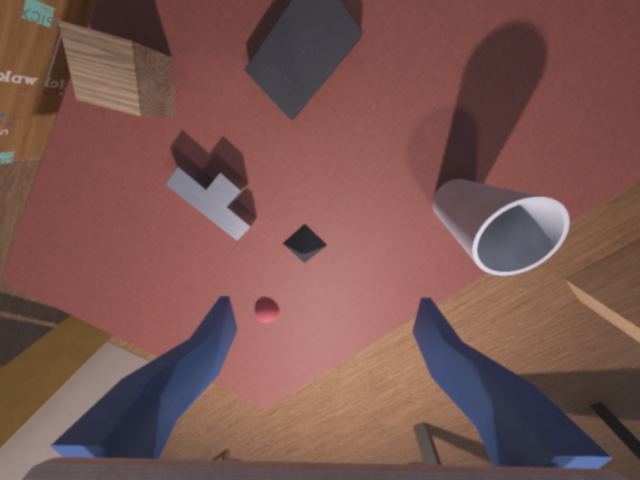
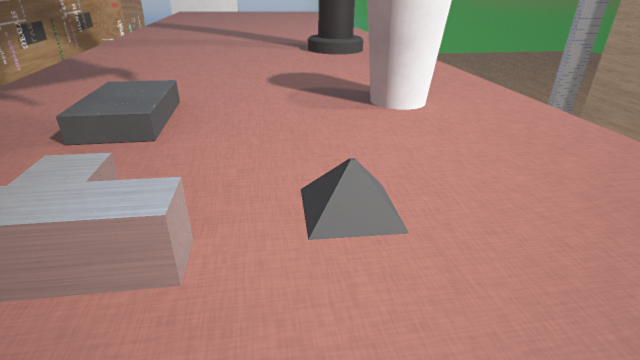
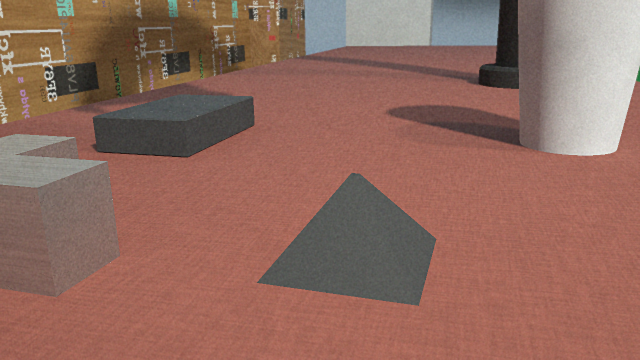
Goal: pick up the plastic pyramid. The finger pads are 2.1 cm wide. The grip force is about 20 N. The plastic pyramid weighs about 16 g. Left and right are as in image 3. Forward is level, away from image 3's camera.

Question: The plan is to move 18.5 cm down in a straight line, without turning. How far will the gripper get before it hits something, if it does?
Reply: All the way
